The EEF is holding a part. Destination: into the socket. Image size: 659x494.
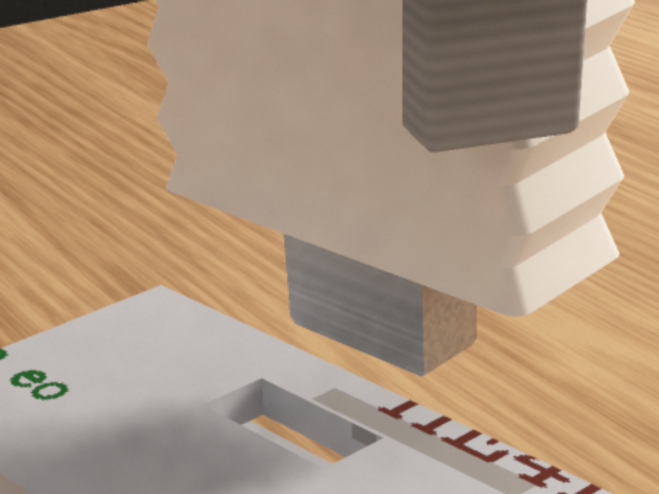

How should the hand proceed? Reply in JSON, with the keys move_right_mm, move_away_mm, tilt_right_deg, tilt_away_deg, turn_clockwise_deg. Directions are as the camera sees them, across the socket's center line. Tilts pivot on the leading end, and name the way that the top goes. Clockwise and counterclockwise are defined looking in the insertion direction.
{"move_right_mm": -10.1, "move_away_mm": -3.3, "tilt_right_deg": 2, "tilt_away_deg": 3, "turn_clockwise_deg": 3}
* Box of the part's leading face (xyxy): [295, 295, 472, 377]
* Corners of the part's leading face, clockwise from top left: (295, 324), (345, 295), (472, 345), (422, 377)
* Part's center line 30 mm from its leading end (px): (370, 65)
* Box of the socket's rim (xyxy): [202, 378, 383, 468]
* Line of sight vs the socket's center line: 60.4°
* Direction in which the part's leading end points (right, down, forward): [0.09, 0.80, 0.59]
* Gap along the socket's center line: 8.8 mm
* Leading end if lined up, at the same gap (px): (288, 349)
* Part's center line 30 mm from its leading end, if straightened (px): (383, 58)
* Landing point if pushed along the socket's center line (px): (381, 405)
